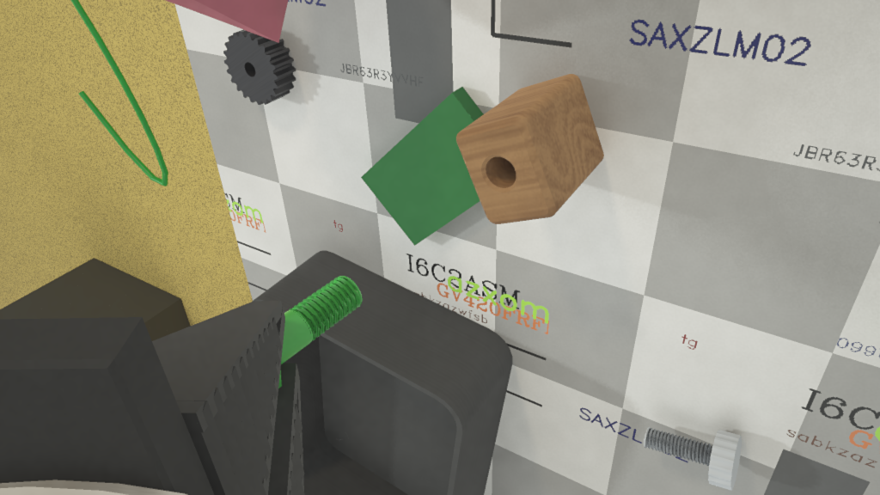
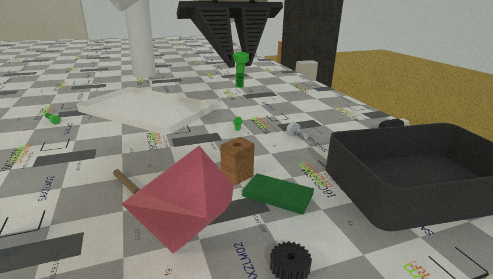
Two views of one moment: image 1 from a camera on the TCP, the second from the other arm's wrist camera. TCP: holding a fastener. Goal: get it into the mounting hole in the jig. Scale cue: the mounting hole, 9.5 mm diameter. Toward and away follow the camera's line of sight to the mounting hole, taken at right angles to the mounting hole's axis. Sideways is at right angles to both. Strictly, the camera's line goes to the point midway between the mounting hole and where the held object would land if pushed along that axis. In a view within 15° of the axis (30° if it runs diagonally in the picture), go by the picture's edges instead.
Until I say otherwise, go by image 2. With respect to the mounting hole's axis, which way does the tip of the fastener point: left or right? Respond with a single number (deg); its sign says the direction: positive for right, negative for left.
-2.2
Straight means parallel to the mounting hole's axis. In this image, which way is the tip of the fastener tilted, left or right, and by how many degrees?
Left, 2.2 degrees
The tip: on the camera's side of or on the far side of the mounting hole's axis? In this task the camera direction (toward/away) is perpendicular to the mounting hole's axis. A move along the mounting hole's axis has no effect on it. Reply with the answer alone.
camera's side
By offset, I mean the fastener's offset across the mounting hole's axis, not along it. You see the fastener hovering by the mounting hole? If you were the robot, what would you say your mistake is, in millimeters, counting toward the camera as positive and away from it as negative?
+3.4 mm
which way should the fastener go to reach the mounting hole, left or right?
left
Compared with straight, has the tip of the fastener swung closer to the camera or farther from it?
farther
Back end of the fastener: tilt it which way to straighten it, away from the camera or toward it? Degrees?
Away from the camera, 6.0°
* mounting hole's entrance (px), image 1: (499,173)
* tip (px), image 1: (349,290)
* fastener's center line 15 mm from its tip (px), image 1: (295,329)
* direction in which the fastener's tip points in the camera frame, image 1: [0.62, -0.46, 0.64]
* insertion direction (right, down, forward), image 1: [0.53, -0.49, 0.69]
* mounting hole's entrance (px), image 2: (237,144)
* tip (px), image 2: (239,86)
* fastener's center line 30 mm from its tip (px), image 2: (241,54)
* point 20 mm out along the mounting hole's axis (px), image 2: (237,126)
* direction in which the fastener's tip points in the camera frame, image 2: [-0.06, 0.85, 0.52]
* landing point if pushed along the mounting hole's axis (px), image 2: (239,145)
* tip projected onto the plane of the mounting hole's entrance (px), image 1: (487,172)
